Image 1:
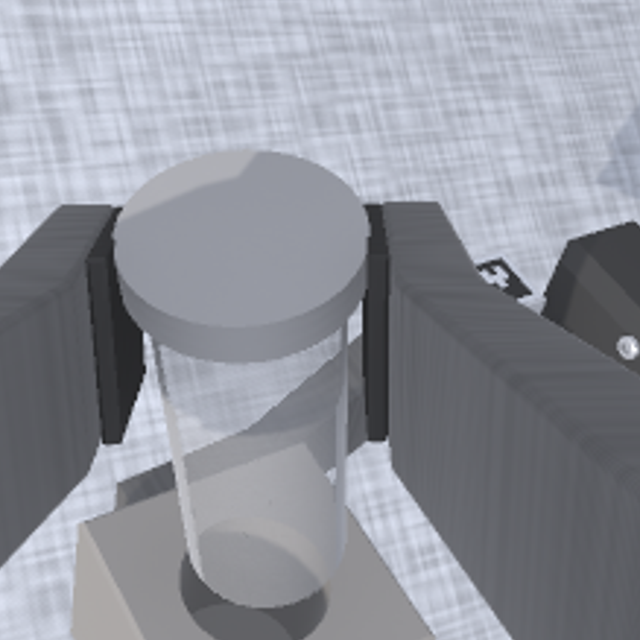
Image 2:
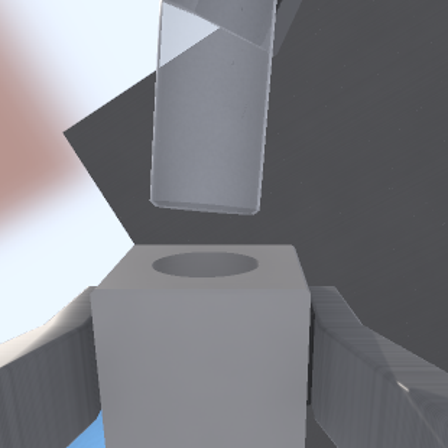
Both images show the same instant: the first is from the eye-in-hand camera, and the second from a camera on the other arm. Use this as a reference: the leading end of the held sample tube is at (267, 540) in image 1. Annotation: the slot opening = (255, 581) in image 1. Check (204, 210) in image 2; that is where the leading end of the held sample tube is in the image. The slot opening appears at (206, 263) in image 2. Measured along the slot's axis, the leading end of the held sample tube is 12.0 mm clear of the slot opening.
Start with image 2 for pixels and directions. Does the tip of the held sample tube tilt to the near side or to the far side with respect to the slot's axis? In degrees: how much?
10° to the near side
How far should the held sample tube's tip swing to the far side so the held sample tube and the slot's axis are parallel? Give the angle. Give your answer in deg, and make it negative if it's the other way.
10
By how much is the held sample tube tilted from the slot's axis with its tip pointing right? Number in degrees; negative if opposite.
-5
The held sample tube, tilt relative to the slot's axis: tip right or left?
left
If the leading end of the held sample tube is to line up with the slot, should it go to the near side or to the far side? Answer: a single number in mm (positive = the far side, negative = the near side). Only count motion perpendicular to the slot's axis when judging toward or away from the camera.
0.0
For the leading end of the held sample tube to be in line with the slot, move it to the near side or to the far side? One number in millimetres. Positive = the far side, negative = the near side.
0.0
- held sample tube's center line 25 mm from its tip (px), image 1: (259, 443)
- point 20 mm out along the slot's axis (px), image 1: (275, 511)
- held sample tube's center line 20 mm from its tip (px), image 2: (211, 116)
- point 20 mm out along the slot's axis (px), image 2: (203, 173)
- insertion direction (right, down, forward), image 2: [0.00, 0.94, 0.35]
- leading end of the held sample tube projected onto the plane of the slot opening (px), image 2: (206, 263)
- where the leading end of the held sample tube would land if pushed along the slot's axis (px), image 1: (256, 581)
